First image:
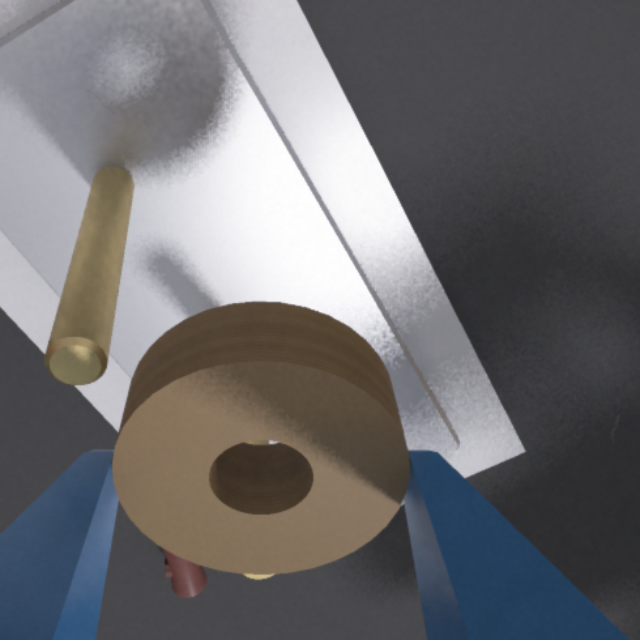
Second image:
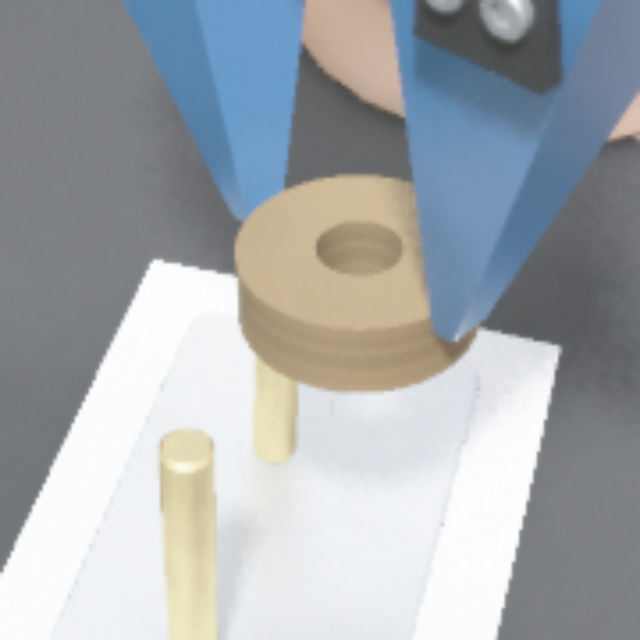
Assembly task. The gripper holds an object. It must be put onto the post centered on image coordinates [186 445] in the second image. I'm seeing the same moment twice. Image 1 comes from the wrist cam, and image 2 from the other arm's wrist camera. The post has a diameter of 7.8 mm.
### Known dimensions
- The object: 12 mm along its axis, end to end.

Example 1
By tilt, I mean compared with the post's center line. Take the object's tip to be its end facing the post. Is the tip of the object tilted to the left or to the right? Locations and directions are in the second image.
The tip is tilted to the right.
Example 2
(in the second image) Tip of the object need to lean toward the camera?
No
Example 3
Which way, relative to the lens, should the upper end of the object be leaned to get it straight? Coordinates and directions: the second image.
Toward the lens
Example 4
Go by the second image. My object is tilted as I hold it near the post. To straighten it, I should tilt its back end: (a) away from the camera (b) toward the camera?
b
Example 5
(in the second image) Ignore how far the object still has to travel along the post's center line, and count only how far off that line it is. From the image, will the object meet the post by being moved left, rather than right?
Yes
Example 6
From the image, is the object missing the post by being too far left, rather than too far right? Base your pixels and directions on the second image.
No
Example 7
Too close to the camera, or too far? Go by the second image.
Too far.
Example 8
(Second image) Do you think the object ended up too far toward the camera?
No
